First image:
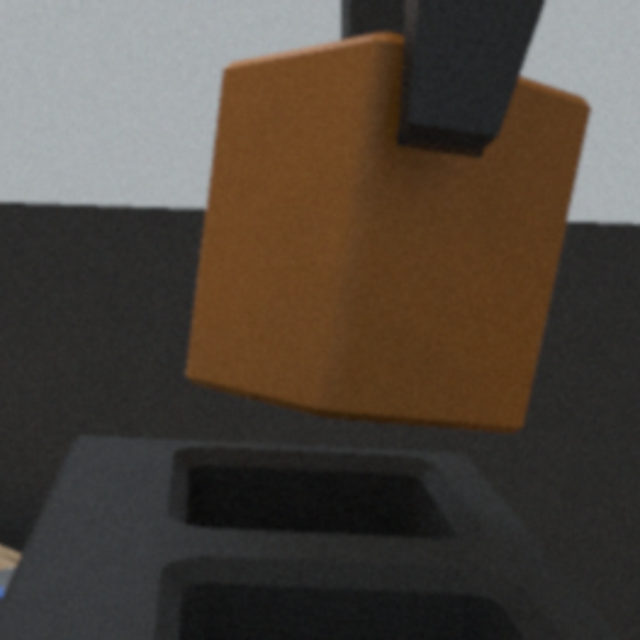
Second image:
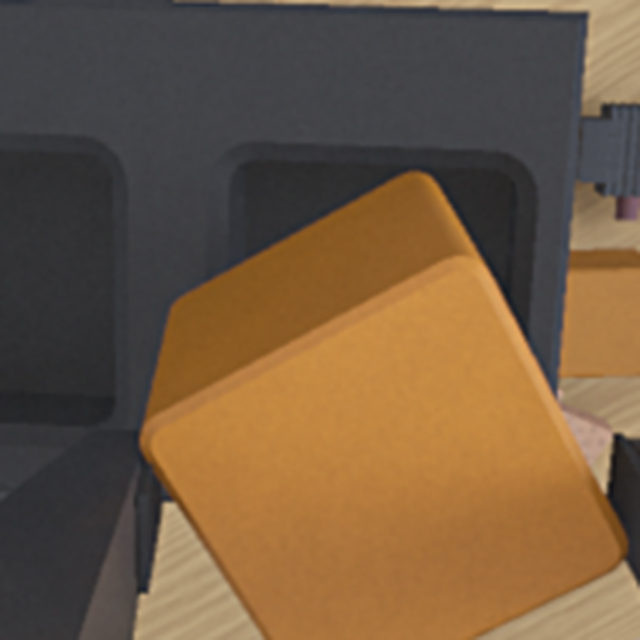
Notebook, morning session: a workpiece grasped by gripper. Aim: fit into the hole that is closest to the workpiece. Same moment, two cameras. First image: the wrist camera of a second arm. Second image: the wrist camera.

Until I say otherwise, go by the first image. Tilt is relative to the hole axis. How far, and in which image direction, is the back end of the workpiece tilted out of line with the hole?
3.9° to the right
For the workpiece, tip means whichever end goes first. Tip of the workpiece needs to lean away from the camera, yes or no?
Yes
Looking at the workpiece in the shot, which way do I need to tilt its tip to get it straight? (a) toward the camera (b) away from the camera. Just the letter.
b
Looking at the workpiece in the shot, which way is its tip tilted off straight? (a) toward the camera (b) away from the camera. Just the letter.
a
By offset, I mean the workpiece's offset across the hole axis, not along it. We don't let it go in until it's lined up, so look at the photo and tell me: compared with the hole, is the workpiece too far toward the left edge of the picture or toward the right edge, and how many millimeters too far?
Toward the right edge, 3.0 mm
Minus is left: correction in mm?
-3.0 mm
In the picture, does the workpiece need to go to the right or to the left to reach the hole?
It needs to go to the left.
